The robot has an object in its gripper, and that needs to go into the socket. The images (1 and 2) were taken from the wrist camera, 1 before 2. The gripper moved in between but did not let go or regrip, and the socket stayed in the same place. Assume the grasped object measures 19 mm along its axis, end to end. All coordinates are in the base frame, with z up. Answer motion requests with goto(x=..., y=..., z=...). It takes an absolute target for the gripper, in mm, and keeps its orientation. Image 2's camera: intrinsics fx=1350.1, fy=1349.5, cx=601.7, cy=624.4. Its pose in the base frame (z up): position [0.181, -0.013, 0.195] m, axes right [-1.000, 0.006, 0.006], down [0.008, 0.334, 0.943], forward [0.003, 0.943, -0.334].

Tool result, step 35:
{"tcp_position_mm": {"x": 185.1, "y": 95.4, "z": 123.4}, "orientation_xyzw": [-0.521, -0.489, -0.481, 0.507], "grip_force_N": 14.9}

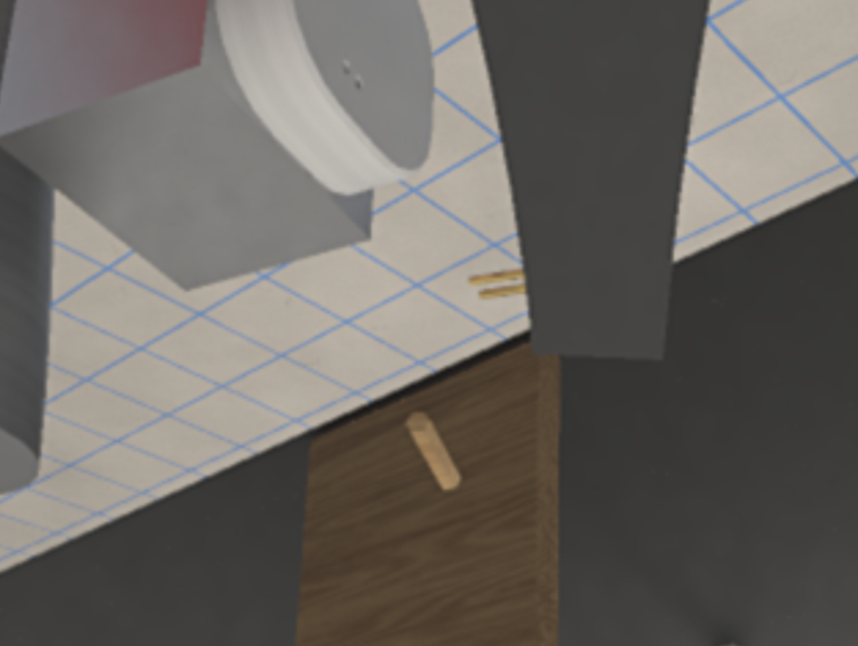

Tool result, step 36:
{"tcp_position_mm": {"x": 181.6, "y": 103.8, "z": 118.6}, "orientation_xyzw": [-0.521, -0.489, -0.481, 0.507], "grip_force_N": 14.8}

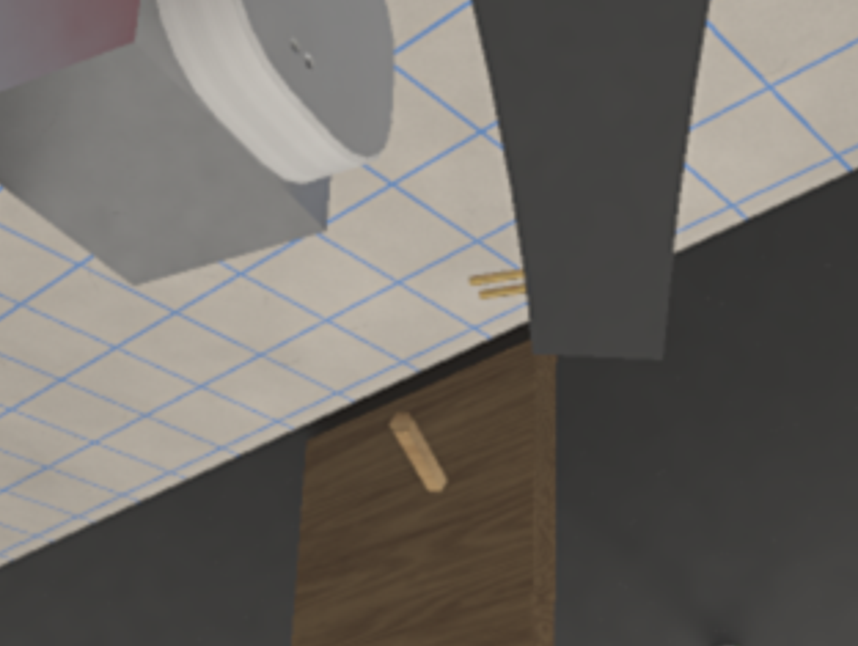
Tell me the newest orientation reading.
[-0.521, -0.489, -0.481, 0.507]
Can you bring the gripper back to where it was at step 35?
goto(x=185.1, y=95.4, z=123.4)
